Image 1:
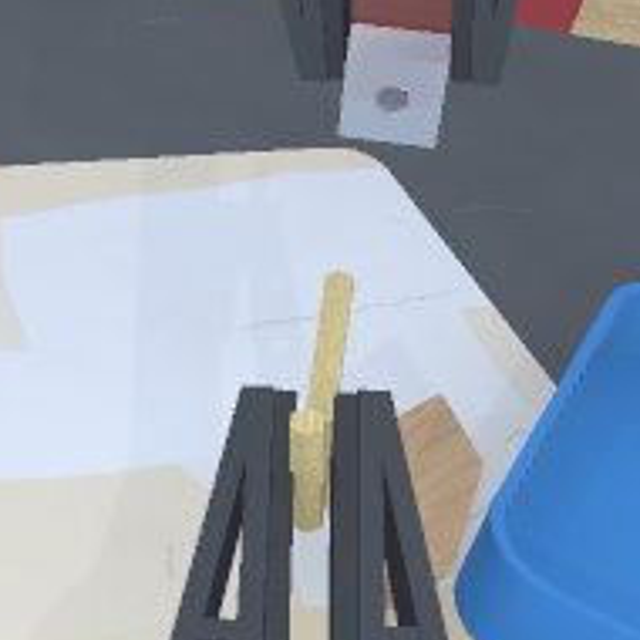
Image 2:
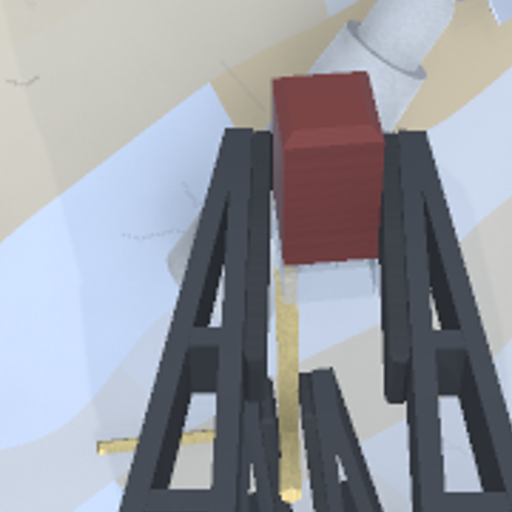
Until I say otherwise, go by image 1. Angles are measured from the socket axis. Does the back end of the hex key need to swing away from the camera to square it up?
Yes
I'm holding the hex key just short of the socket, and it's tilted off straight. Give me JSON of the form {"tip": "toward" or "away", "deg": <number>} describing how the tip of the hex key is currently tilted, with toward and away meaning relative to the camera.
{"tip": "away", "deg": 3.6}
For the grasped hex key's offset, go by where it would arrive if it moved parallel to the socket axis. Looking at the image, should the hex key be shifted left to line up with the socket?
No
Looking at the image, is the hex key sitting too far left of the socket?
Yes
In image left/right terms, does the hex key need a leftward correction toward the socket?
No
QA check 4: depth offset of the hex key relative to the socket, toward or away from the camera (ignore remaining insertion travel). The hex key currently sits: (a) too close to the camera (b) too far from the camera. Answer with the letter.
b
